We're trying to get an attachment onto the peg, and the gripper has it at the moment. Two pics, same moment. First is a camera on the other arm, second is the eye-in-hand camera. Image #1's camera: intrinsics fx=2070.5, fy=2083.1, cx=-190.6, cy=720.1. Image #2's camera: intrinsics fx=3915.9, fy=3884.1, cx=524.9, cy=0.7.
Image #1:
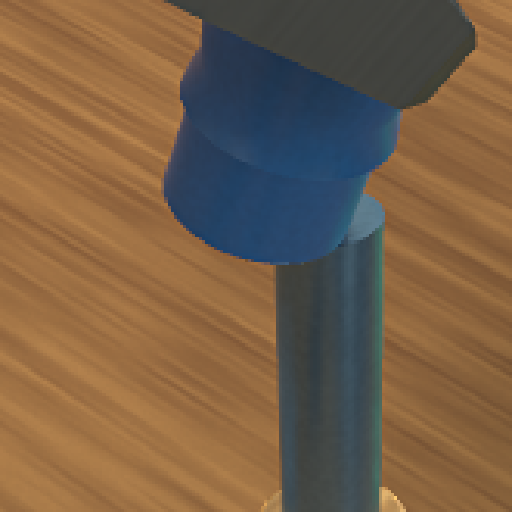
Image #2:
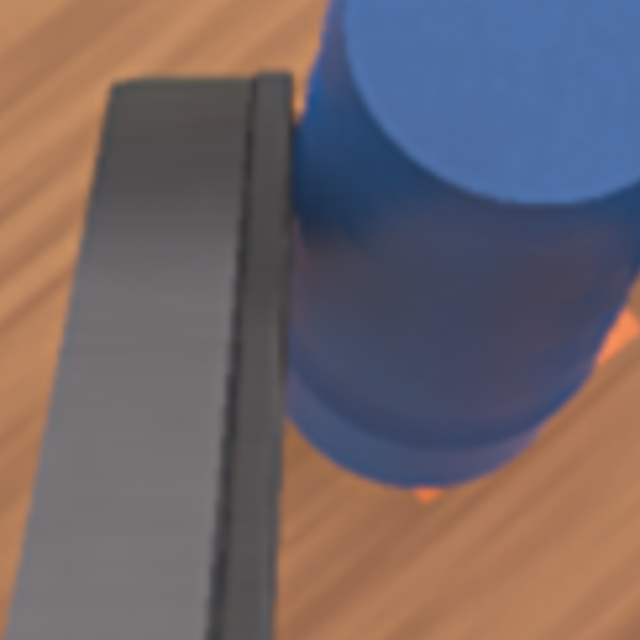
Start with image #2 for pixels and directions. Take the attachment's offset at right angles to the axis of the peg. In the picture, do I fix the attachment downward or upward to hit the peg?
Fix it upward in the picture.

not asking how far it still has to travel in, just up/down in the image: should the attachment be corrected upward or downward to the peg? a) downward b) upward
b

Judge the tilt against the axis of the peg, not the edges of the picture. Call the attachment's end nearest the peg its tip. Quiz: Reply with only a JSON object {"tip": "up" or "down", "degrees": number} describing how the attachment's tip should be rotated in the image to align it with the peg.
{"tip": "up", "degrees": 17}

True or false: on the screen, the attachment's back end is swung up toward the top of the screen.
True

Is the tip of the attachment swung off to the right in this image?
No.
